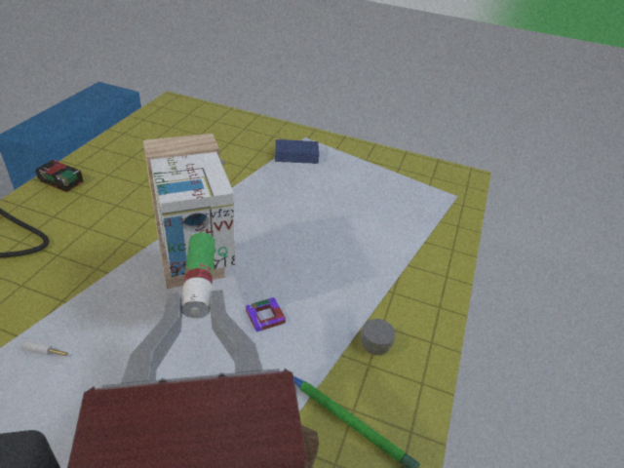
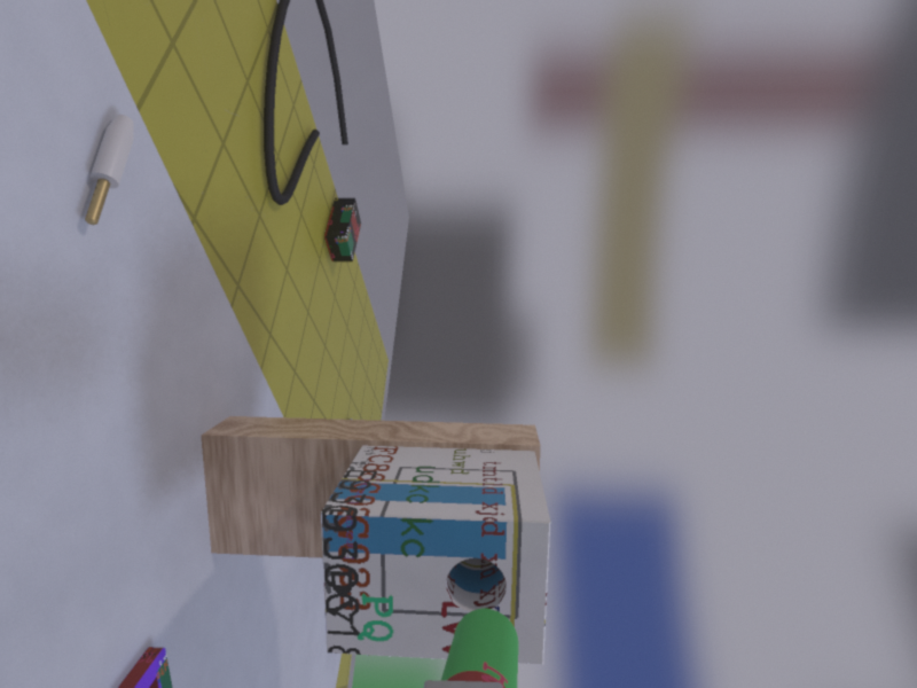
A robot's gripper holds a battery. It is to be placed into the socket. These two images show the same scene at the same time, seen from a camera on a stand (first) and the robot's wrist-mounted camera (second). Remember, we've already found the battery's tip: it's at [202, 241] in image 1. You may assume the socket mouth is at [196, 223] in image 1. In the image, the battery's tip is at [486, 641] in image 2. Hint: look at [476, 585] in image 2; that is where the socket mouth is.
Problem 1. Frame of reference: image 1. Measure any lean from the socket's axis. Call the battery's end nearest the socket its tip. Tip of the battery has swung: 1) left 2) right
2
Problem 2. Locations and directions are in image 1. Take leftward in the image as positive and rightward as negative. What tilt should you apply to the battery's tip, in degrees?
16°
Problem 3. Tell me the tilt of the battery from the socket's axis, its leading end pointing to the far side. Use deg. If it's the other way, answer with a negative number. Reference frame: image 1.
-2
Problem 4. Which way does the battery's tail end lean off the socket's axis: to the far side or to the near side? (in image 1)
far side
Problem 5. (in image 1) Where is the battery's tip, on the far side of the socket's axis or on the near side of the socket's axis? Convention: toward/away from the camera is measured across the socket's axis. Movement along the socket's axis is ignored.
near side
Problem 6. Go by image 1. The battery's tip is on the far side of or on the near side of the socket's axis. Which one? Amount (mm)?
3.9 mm to the near side
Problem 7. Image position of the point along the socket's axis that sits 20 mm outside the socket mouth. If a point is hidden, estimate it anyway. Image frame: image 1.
[200, 237]
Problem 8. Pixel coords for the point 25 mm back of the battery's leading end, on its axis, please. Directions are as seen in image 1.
[200, 263]
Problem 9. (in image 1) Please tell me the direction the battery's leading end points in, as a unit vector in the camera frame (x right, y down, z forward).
[-0.09, -0.70, 0.71]
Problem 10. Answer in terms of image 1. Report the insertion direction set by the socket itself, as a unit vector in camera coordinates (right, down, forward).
[-0.35, -0.62, 0.70]
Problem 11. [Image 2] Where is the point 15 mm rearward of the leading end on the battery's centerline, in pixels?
[482, 665]
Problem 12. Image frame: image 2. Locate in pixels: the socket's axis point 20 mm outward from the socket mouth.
[474, 622]
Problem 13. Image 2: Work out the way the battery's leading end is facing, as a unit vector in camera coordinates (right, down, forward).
[0.13, 0.07, 0.99]
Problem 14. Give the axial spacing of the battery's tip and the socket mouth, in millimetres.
29.0
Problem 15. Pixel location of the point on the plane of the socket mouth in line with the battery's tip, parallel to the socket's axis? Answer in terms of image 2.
[486, 585]
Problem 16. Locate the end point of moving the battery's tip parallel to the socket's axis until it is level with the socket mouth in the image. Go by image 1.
[195, 220]
